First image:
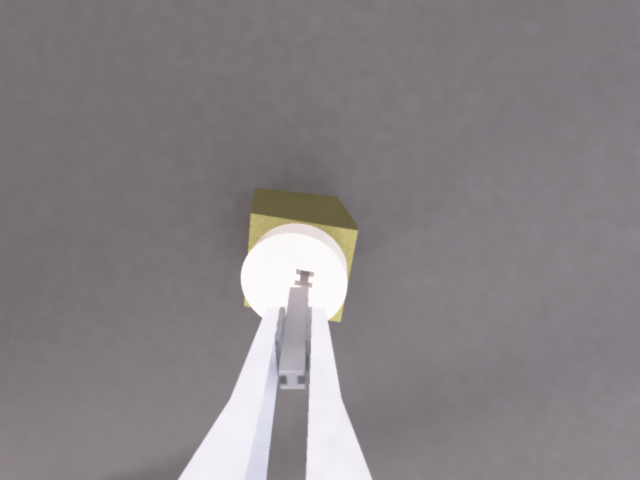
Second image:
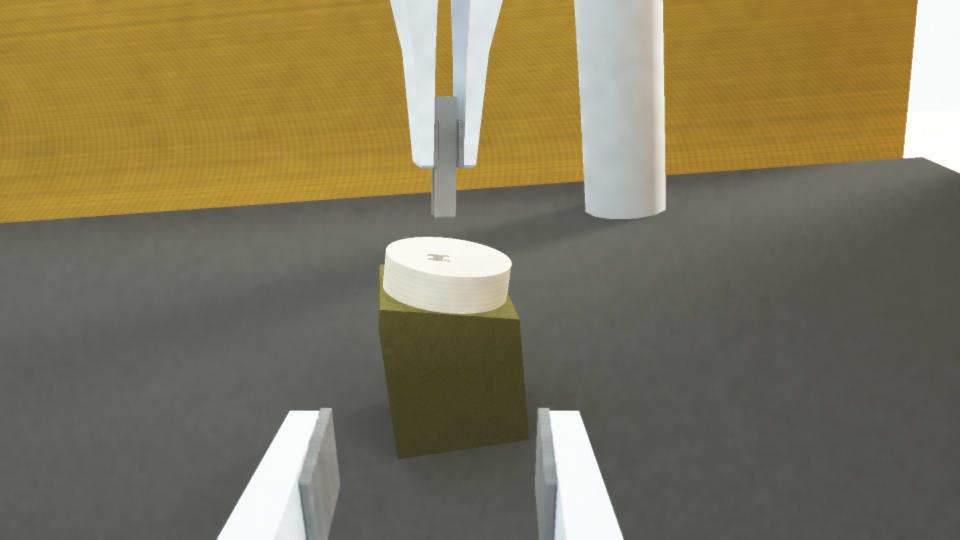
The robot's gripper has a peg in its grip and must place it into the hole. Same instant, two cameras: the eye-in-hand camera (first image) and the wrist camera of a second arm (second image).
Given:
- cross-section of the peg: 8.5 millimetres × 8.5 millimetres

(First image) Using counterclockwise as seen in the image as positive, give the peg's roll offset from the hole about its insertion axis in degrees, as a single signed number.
8
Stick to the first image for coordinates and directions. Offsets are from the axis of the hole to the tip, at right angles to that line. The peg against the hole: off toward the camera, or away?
toward the camera
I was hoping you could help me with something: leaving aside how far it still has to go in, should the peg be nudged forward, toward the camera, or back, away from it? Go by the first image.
back
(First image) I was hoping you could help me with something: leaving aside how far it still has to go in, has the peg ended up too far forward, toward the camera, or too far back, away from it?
forward
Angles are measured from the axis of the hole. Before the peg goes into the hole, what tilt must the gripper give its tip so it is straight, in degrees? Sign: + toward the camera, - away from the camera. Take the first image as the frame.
-5°
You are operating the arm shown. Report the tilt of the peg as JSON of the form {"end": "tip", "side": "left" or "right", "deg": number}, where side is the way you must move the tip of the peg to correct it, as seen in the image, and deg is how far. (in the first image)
{"end": "tip", "side": "right", "deg": 6}
